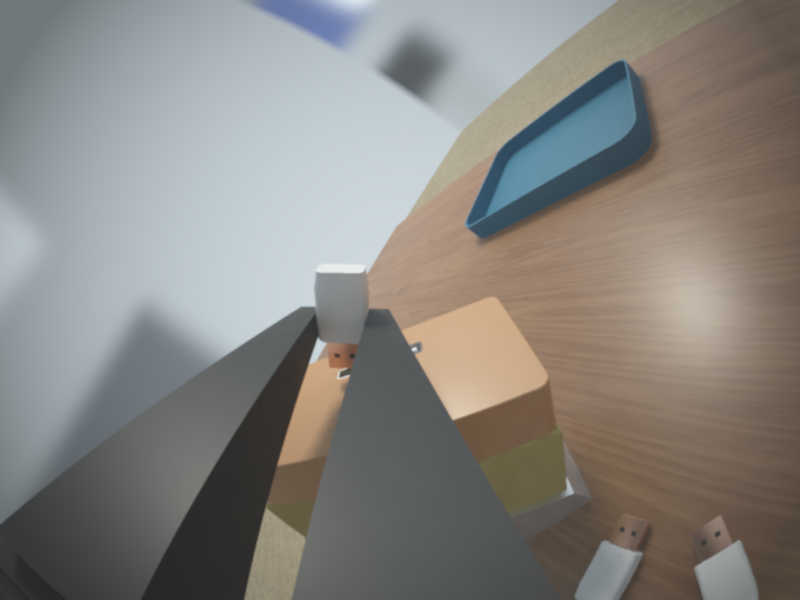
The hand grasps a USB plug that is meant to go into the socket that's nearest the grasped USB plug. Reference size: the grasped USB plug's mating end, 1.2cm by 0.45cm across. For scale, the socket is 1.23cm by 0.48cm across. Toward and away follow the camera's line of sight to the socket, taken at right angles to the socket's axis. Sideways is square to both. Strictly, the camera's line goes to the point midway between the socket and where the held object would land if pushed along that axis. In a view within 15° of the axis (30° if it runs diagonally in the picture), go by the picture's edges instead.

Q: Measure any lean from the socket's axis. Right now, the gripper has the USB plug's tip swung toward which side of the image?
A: Left

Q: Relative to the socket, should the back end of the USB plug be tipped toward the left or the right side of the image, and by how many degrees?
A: Toward the left side, 22 degrees

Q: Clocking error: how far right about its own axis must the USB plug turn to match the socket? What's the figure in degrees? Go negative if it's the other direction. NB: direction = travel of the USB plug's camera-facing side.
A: 3

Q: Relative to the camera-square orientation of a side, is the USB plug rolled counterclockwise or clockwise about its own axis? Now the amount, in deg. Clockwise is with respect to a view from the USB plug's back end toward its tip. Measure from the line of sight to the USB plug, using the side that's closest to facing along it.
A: clockwise, 11°

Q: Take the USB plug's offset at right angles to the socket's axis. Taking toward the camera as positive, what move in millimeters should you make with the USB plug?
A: -3.5 mm

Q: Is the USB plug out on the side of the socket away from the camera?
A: No

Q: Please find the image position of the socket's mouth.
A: (353, 370)

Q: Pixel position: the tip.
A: (346, 365)

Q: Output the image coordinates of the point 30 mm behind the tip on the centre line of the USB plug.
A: (341, 288)

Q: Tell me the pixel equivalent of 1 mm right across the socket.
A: 2.6

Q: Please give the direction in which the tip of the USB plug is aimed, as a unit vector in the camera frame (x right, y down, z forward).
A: [-0.03, 0.91, 0.41]

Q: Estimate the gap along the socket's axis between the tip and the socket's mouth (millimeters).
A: 5.2 mm

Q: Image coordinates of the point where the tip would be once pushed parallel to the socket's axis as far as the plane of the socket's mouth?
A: (353, 375)

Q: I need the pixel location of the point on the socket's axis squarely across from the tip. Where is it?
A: (347, 359)
